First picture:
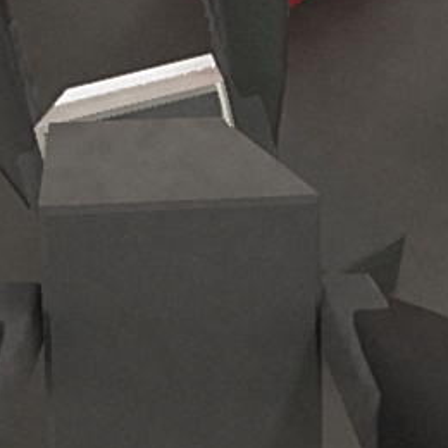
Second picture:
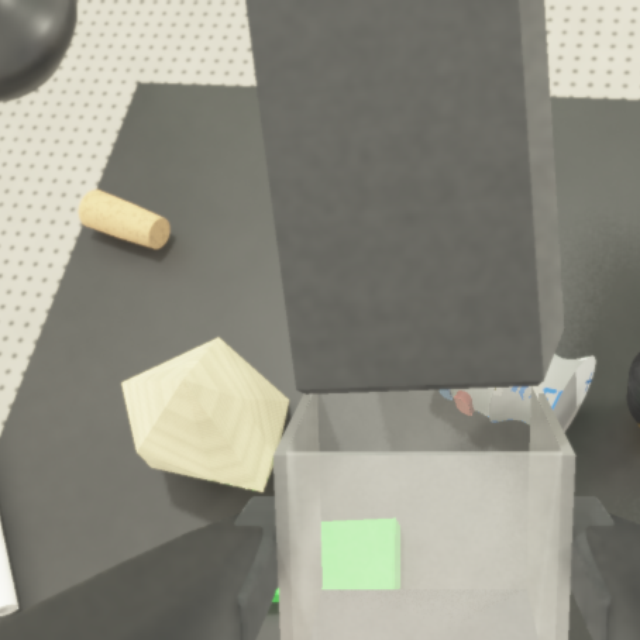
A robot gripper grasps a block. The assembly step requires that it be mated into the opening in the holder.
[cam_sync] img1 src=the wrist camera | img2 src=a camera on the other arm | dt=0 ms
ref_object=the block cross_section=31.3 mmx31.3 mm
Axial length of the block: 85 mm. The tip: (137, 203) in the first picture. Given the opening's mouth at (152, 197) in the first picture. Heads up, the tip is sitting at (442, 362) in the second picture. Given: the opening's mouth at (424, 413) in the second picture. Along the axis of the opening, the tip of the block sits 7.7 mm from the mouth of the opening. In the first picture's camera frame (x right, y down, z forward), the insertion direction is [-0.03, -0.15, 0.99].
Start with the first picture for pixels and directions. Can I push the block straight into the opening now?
No. Swing the block's back end 5° left, pivoting on its tip. Twist it 13° counterclockwise, as seen from its back end. Move the block 2.7 mm right. Then guide it straight in.
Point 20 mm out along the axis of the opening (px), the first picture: (151, 220)
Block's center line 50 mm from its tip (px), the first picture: (159, 266)
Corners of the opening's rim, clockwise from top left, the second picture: (317, 384), (531, 384), (562, 451), (286, 451)
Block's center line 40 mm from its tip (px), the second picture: (414, 60)
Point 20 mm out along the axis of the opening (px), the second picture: (424, 273)
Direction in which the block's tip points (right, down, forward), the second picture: [0.09, 0.97, 0.24]
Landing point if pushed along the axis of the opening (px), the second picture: (442, 416)
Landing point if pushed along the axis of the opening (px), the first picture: (138, 195)
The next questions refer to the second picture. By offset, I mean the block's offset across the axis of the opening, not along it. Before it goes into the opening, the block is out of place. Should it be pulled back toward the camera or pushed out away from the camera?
Pushed out
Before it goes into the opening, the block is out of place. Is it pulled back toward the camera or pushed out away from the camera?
Pulled back
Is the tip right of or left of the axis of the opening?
Right
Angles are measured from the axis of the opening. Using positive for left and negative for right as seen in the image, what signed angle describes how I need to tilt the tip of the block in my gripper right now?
5°
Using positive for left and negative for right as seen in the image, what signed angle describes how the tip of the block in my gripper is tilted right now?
-5°
